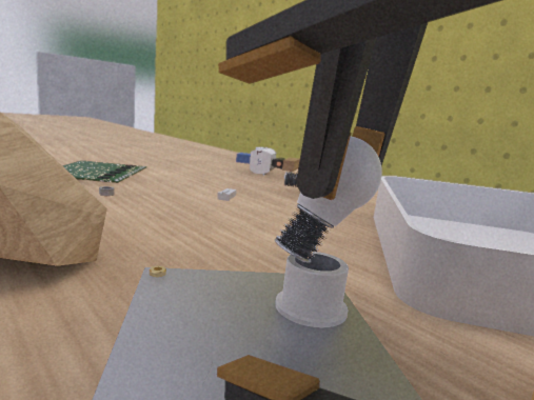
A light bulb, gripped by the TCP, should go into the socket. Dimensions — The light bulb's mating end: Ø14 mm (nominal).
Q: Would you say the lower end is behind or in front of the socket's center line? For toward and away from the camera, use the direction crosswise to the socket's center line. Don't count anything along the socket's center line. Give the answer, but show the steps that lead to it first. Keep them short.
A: Lower end at (291, 252), socket at (317, 261)
Gap along the axis ≈ 3.6 mm
Pushed straight in, it lands at (290, 262)
Its miss has a component of 5.1 px toward the viewer
Scale that way ≈ 1.14 px/mm
Offset = 5.1 / 1.14 = 4.5 mm
Final answer: in front
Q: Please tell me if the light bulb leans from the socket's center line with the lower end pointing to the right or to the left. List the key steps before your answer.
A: Lower end at (291, 252)
30 mm back along its center line: (344, 170)
If it were straight, that would be at (303, 156)
The difference has a component of 42.9 px to the right
At about 3.38 px/mm, that's 42.9 / 3.38 = 12.7 mm
Its tail end leans asin(12.7 / 30) = 25° that way, so its lower end points to the left
Final answer: left
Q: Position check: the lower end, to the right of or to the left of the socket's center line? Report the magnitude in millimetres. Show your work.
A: Lower end at (291, 252), socket at (317, 261)
Gap along the axis ≈ 3.6 mm
Pushed straight in, it lands at (290, 262)
Its miss has a component of 26.8 px to the left
Scale that way ≈ 3.17 px/mm
Offset = 26.8 / 3.17 = 8.5 mm
Final answer: left, 8.5 mm
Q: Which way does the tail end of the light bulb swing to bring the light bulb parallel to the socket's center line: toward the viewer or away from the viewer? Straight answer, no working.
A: toward
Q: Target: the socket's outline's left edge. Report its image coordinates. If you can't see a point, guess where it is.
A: (294, 258)
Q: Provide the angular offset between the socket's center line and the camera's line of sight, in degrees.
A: 69°
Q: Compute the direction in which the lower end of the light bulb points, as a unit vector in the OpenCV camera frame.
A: [-0.53, 0.84, 0.09]
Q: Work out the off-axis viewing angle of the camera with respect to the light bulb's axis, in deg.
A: 83°
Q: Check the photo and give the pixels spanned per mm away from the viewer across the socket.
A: 1.1
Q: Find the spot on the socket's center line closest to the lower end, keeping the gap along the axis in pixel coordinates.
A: (319, 251)
